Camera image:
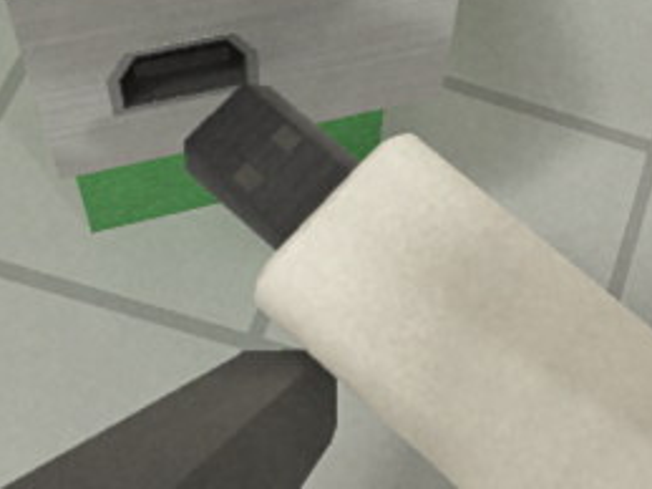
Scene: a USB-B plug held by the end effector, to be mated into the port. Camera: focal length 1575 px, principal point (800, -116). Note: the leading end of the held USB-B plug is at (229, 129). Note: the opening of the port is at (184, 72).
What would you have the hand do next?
Swing the USB-B plug's rear end 30° left and 10° to the far side, pivoting on its tip. Roll it 16° clockwise, as seen from its rear end. Shift the USB-B plug 2.2 mm left and 2.2 mm to the near side. Then push it straight in.

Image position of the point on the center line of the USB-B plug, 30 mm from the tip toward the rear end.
(536, 392)

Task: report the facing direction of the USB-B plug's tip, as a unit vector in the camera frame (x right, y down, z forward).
[-0.79, -0.53, 0.31]

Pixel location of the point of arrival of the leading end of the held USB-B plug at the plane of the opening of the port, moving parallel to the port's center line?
(218, 77)

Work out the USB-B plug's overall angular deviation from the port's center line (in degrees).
32°
